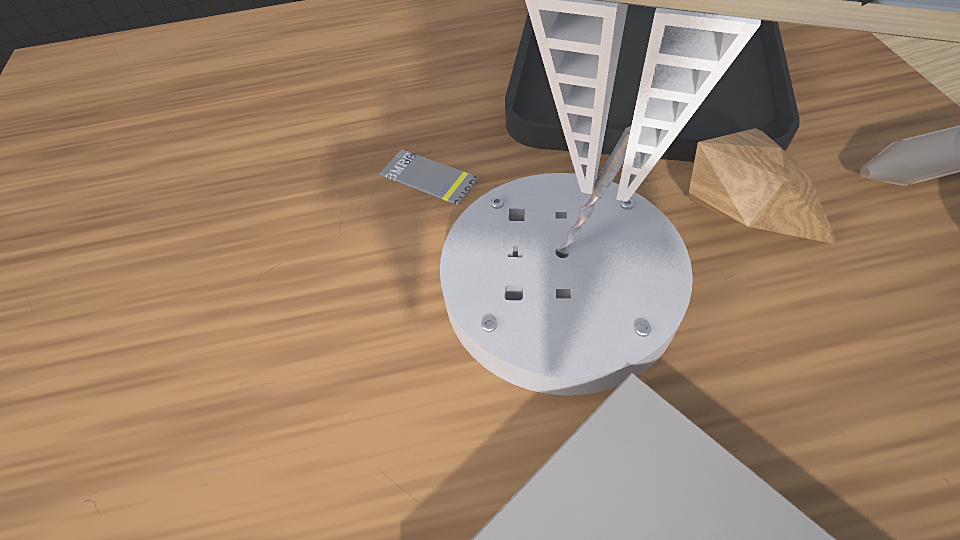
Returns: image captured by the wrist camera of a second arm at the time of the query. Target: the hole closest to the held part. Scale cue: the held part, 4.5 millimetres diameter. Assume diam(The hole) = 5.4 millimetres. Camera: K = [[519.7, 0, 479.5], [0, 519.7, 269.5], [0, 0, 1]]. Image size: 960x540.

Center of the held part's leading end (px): (562, 251)
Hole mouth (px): (562, 252)
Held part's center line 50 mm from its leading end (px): (621, 150)
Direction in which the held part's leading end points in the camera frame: [-0.23, 0.57, 0.79]

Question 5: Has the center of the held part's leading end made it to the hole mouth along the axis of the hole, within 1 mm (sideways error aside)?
Yes
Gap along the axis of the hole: 0.8 mm
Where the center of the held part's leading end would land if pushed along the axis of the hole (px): (562, 252)
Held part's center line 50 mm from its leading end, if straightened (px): (573, 148)

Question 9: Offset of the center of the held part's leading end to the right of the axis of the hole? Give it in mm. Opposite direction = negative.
-0.1

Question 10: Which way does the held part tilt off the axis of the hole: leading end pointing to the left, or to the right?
Left

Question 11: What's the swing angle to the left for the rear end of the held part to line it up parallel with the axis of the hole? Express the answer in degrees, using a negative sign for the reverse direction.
16

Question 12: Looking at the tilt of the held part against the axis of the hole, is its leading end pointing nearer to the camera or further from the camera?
Nearer
